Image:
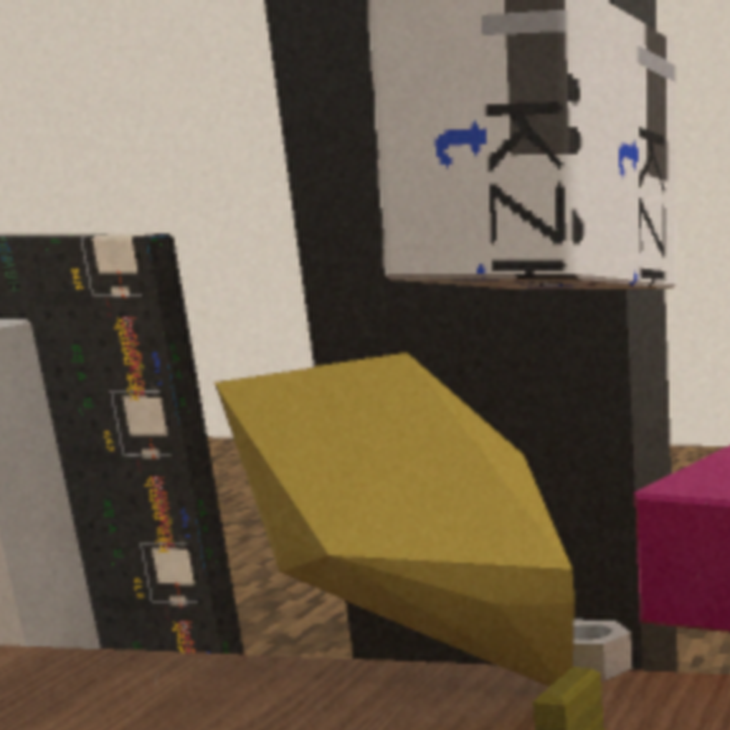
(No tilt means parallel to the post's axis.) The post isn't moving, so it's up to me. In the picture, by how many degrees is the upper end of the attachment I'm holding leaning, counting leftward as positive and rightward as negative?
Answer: -2°
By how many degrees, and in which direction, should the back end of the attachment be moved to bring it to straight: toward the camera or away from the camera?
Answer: 7°, toward the camera
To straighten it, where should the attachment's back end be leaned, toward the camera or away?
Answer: It should be leaned toward the camera.
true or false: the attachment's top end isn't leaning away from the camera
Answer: false
